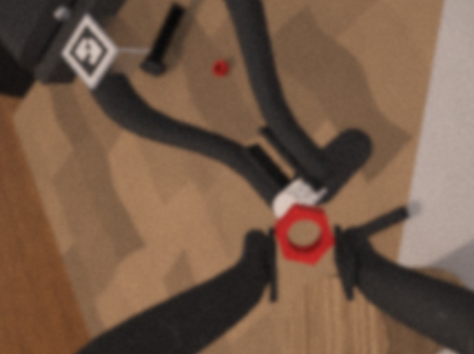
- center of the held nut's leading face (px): [303, 229]
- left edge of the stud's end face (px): [273, 206]
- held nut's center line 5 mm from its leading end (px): [304, 234]
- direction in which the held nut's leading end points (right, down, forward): [-0.01, -0.16, 0.99]
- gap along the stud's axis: 2.5 mm
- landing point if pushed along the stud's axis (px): [306, 225]

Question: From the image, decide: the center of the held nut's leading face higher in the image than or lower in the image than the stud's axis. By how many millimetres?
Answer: lower, 4.0 mm

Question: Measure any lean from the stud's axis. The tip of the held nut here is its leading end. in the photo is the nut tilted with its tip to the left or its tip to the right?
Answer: left

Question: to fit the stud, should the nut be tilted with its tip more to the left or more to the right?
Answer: right

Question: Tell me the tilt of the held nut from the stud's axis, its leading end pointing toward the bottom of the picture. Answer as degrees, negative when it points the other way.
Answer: 5.3

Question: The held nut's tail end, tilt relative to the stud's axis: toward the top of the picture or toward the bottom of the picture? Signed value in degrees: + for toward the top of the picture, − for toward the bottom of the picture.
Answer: 5.3
